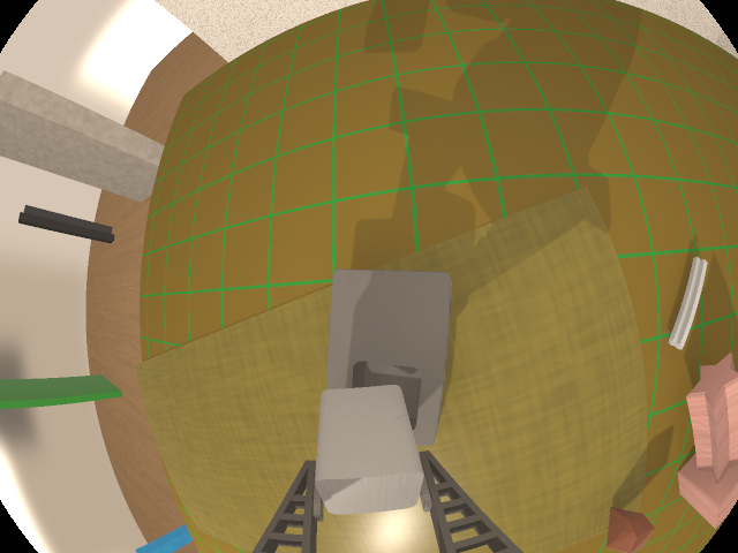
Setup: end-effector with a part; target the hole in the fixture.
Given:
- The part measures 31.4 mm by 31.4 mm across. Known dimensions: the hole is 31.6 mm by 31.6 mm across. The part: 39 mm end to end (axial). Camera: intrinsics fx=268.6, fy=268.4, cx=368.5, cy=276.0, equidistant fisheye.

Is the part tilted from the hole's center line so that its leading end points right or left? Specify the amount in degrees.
left, 21°
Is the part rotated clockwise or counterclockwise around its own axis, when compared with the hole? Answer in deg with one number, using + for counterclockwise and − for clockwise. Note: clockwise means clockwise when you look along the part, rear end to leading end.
3
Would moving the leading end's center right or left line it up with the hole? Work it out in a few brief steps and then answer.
Leading end at (363, 413), hole at (384, 397)
Gap along the axis ≈ 12.9 mm
Pushed straight in, it lands at (372, 403)
Its miss has a component of 11.4 px left
Scale that way ≈ 2.13 px/mm
Offset = 11.4 / 2.13 = 5.4 mm
Answer: right
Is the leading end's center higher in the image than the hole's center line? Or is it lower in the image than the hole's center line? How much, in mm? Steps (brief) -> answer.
Leading end at (363, 413), hole at (384, 397)
Gap along the axis ≈ 12.9 mm
Pushed straight in, it lands at (372, 403)
Its miss has a component of 7.5 px toward the bottom of the picture
Scale that way ≈ 2.0 px/mm
Offset = 7.5 / 2.0 = 3.8 mm
Answer: lower, 3.8 mm
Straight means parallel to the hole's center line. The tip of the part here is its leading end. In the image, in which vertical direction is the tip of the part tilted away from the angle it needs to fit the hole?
Up
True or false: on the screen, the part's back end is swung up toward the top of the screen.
False
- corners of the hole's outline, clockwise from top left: (353, 359), (422, 368), (415, 433), (349, 421)
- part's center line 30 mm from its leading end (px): (369, 475)
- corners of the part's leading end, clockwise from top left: (319, 389), (401, 383), (399, 431), (330, 437)
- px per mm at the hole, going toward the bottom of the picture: 2.0
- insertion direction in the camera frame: [0.32, 0.11, 0.94]
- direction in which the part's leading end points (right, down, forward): [-0.08, -0.34, 0.94]
